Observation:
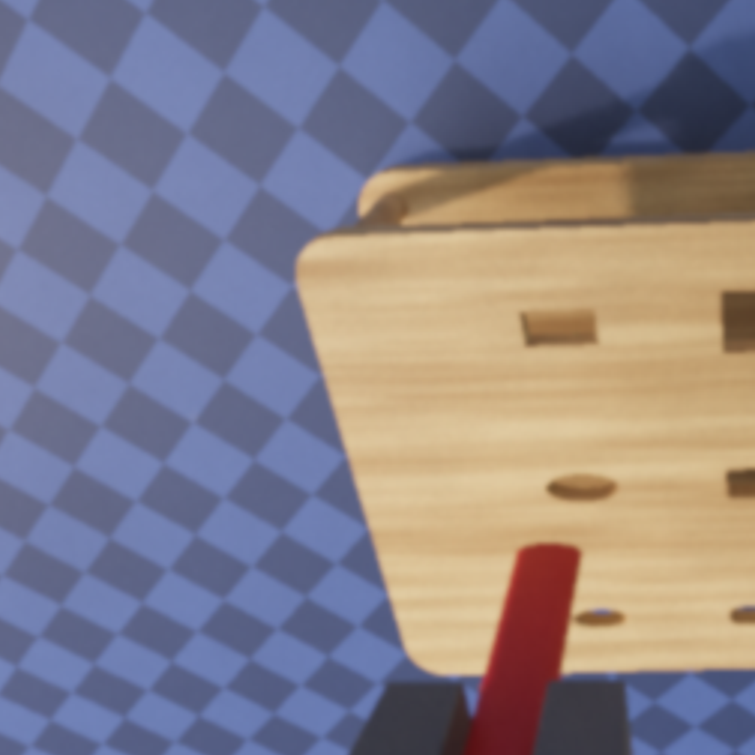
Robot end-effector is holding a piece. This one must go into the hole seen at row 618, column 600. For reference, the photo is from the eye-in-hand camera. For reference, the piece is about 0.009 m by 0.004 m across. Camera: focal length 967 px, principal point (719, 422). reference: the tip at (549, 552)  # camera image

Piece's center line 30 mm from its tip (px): (510, 731)
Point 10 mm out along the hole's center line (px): (594, 662)
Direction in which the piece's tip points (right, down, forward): [0.00, -0.54, 0.84]
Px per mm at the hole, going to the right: 5.9
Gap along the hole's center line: 20.3 mm
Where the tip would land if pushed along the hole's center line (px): (570, 465)
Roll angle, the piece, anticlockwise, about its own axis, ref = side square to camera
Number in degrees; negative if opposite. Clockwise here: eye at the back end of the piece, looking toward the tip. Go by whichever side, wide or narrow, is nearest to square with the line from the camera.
16
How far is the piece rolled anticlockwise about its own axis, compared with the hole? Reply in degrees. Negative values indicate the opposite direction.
-1
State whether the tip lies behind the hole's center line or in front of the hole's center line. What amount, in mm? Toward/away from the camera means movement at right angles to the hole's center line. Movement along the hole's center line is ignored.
In front, 30.5 mm
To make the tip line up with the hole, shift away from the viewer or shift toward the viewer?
Away
